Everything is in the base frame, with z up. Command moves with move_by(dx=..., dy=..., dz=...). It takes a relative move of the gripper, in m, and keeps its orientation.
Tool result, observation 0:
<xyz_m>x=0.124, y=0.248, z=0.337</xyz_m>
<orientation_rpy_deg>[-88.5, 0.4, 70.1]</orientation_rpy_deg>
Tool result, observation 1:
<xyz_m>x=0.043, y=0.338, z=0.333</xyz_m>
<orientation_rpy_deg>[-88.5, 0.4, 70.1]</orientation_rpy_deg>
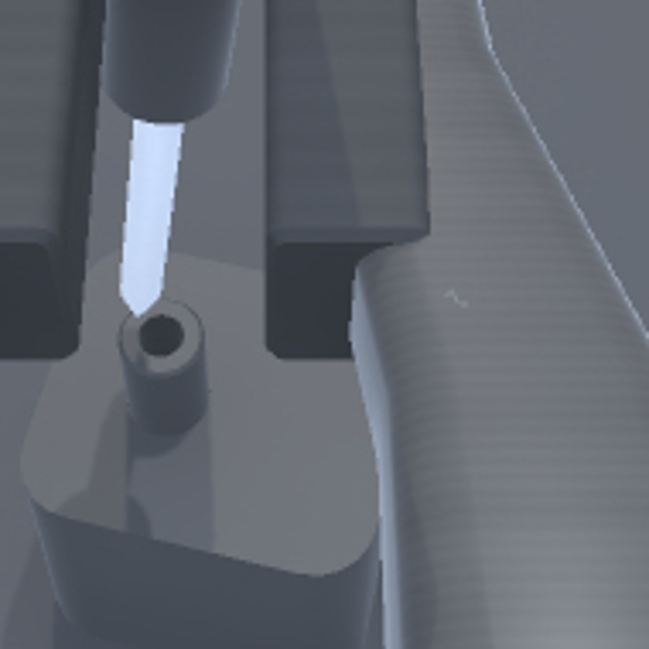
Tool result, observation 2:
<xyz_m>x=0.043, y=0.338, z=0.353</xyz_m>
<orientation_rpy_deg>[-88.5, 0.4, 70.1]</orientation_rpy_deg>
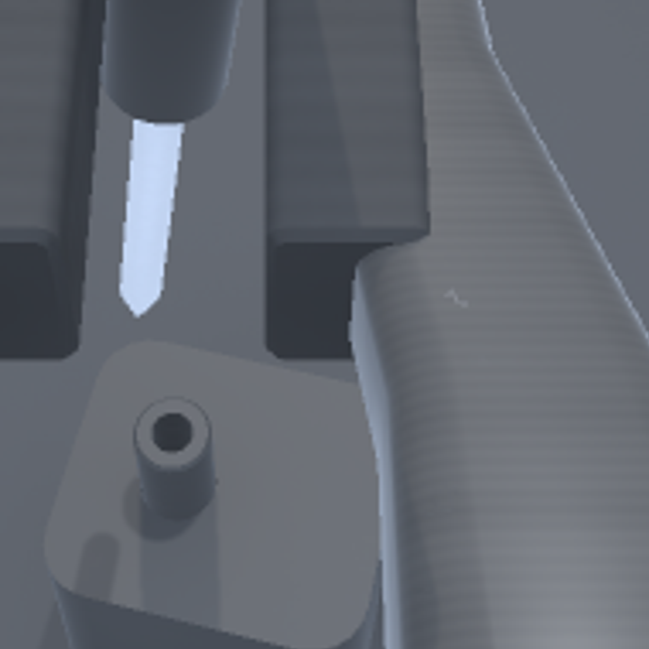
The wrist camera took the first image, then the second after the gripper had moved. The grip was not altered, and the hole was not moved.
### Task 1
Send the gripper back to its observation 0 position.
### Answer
move_by(dx=0.081, dy=-0.090, dz=-0.016)
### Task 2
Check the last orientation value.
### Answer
[-88.5, 0.4, 70.1]
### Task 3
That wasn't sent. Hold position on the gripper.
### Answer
move_by(dx=0.000, dy=0.000, dz=0.000)
